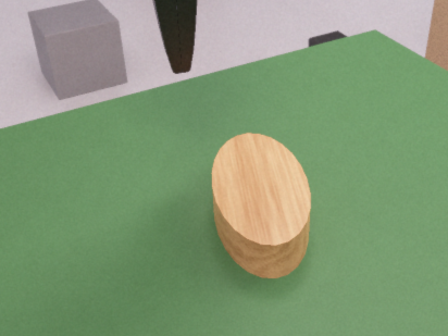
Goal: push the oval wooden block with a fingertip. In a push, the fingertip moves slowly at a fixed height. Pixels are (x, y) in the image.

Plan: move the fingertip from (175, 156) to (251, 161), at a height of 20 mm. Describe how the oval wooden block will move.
It slides, and turns clockwise by about 20° (seen from above).
